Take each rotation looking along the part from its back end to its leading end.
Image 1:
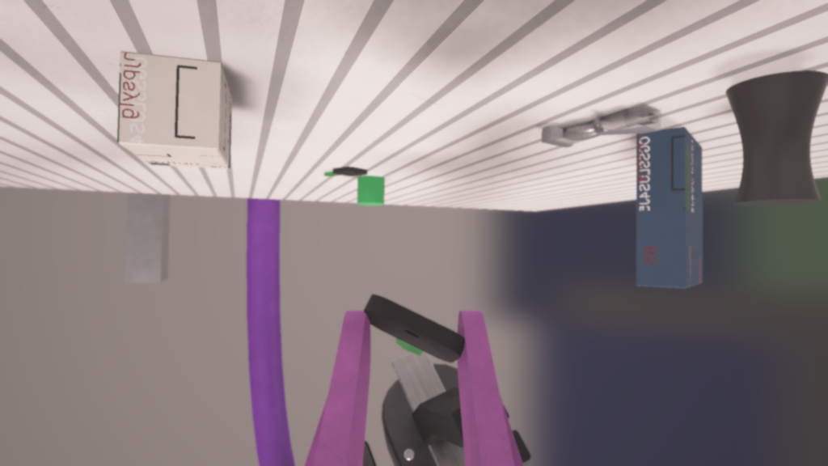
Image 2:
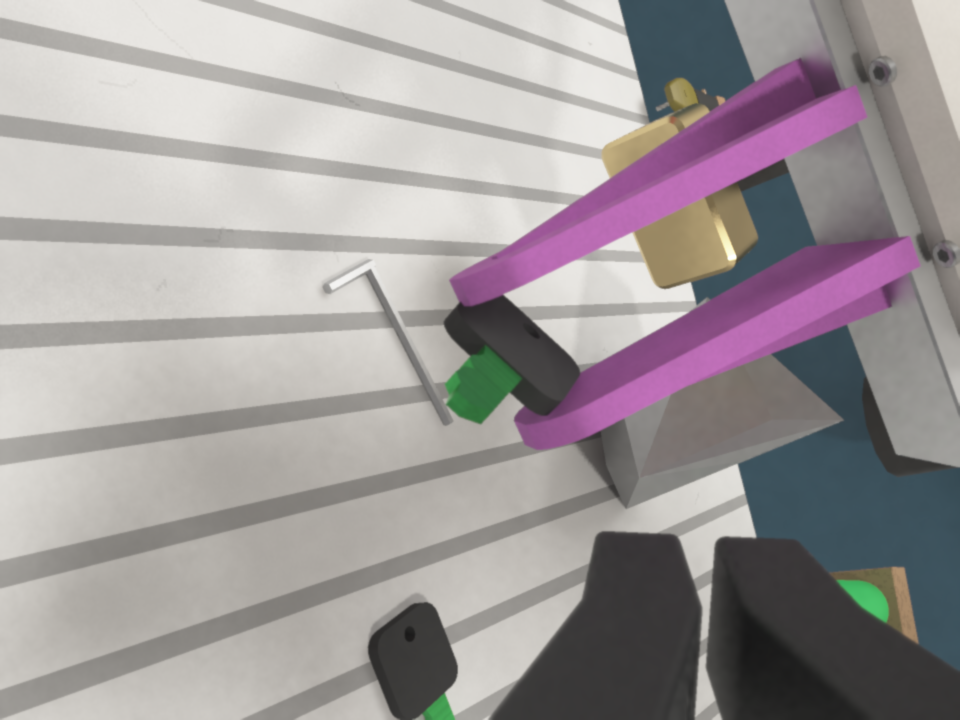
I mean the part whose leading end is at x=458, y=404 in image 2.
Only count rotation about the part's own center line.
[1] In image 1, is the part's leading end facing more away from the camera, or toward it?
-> away
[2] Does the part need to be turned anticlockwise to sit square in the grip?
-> yes
